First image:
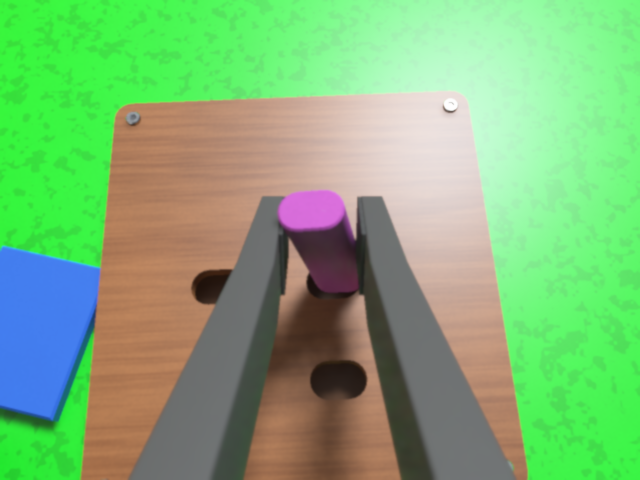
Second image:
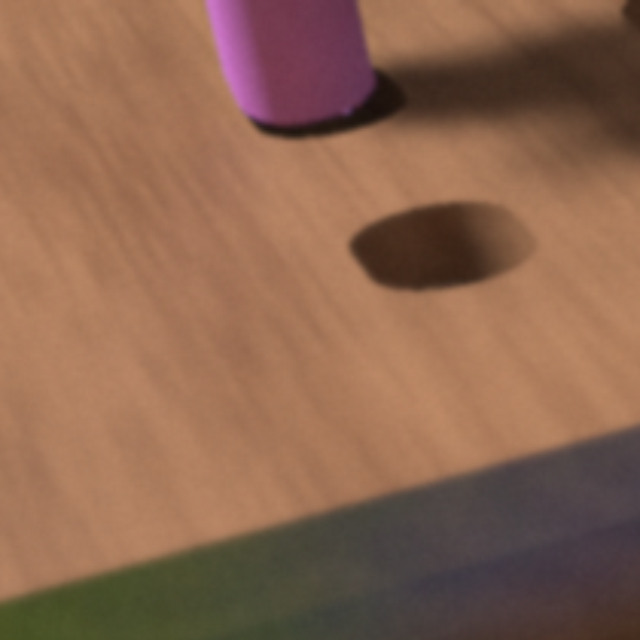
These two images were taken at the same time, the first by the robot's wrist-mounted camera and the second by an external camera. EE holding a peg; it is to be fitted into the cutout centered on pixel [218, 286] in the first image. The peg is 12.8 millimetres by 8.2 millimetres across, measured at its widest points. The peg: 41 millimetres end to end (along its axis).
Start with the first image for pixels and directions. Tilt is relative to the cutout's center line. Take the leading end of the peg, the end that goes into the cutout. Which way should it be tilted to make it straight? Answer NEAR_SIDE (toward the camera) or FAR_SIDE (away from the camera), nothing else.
FAR_SIDE
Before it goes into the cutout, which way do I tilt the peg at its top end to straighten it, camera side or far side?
Camera side
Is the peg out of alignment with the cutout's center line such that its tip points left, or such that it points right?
Right
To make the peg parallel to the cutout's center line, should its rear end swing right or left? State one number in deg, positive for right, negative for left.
9
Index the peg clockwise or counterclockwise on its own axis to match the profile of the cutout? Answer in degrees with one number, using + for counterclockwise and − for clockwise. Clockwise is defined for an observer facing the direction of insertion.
3
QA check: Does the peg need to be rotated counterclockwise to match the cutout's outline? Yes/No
Yes
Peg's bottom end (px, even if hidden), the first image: (340,276)
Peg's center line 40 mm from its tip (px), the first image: (311,211)
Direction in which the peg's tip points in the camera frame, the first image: [0.17, 0.36, 0.92]
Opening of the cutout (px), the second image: (442,245)
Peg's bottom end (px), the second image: (300,78)
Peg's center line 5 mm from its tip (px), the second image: (282,4)
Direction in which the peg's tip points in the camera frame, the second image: [0.07, 0.78, 0.62]
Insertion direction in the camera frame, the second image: [0.11, 0.87, 0.49]
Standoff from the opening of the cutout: 1 mm
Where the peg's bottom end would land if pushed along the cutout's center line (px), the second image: (304,96)
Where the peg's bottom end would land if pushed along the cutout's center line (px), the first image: (340,278)
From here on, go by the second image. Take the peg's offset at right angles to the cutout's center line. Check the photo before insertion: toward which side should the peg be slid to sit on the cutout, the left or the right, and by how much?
The right, 6 mm
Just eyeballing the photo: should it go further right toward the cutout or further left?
It should go further right.
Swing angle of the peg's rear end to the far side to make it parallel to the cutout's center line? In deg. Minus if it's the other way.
10
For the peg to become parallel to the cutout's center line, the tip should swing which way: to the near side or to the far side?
Near side
